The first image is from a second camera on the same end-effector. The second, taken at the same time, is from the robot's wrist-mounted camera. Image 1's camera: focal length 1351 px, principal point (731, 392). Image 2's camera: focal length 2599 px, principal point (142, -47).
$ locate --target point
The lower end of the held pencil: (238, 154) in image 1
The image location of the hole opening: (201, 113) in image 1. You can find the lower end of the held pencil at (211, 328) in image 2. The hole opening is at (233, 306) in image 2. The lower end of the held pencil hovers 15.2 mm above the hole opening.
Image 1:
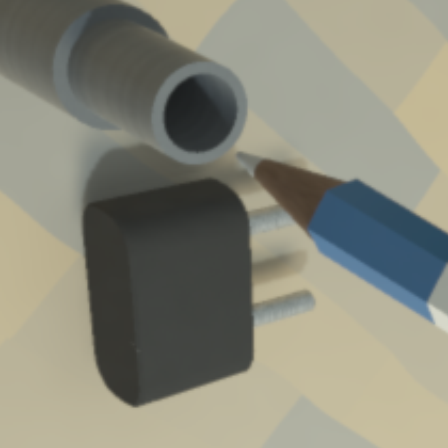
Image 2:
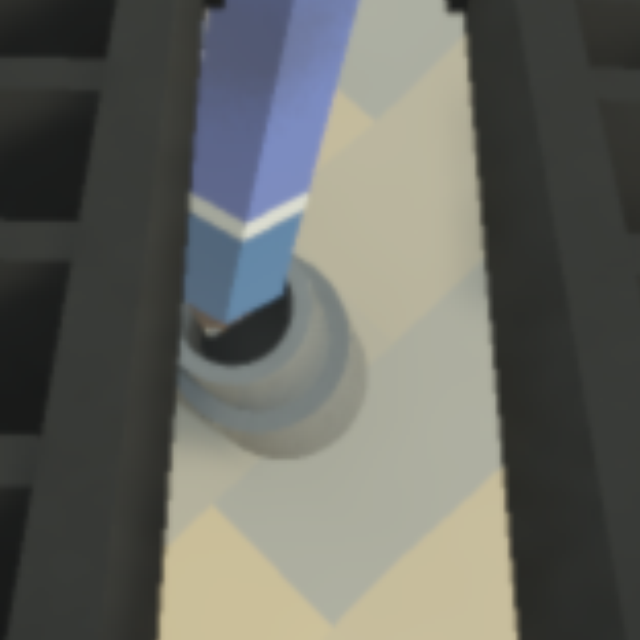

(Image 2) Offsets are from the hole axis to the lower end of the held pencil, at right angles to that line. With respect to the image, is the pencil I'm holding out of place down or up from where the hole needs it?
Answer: down
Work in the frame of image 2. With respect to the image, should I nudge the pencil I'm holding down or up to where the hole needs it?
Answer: up
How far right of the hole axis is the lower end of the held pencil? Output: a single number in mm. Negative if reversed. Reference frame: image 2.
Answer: -0.2
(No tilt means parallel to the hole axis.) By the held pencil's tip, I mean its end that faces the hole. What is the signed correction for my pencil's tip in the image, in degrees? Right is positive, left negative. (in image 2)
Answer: 11°
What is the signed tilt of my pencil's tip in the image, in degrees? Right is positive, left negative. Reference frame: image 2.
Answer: -11°
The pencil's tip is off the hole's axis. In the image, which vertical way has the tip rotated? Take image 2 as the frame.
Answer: Down
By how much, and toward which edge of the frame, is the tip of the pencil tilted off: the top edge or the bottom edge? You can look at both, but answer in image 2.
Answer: 10° toward the bottom edge
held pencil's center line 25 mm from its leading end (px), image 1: (388, 246)
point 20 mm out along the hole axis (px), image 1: (290, 161)
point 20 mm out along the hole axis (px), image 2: (206, 269)
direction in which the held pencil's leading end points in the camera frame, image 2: [-0.04, 0.45, 0.89]
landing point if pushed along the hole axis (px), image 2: (231, 353)
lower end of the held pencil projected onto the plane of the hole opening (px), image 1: (171, 118)
